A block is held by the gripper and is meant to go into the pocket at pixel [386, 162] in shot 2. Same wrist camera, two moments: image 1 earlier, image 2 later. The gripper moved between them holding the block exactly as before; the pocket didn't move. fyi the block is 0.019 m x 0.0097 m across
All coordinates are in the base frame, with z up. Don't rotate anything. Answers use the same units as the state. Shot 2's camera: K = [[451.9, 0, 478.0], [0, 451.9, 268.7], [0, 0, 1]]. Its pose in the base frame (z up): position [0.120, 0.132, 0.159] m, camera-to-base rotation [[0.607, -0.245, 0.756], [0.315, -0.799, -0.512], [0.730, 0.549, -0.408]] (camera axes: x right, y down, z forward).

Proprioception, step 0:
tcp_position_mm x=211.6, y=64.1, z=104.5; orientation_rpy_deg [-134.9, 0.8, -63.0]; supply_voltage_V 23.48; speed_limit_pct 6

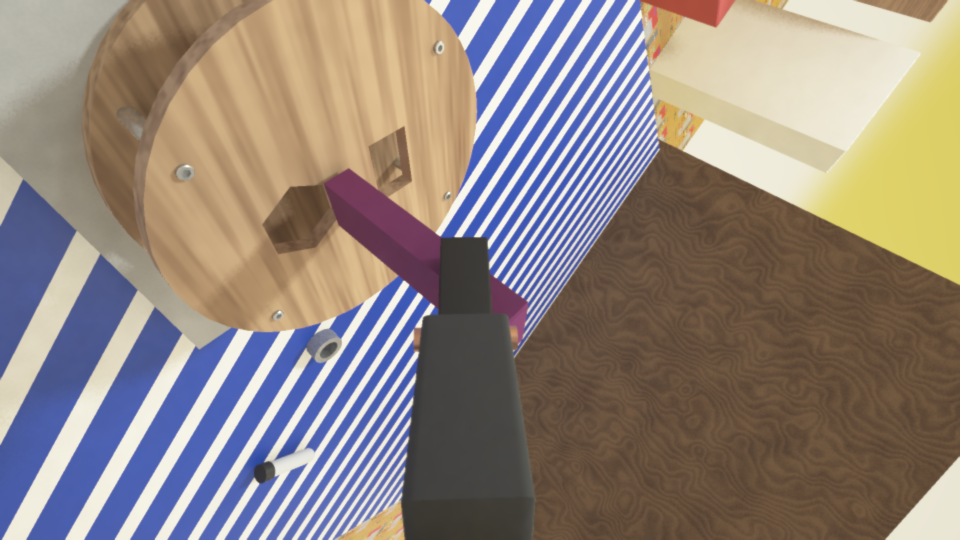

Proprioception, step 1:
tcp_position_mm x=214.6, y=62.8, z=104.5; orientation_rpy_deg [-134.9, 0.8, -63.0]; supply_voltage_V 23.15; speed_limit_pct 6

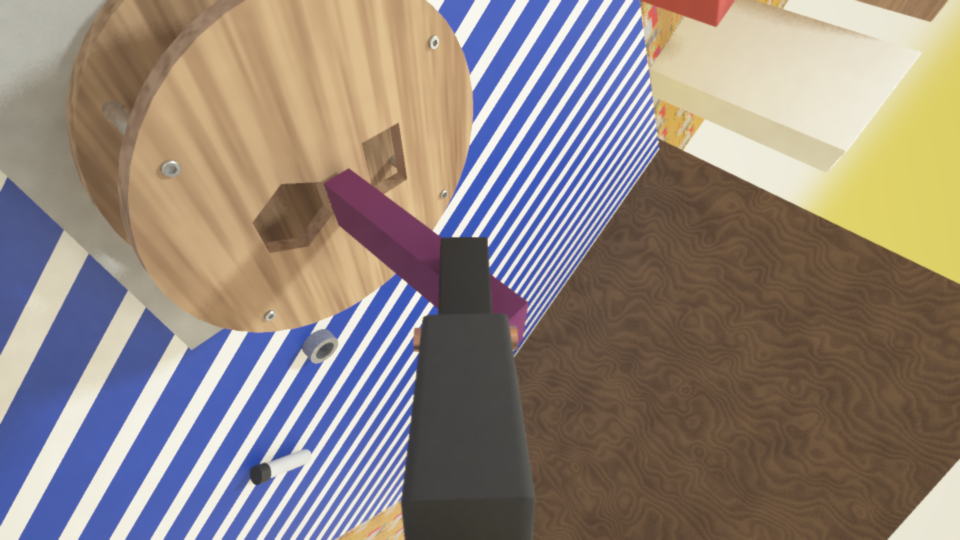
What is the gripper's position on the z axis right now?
104.5
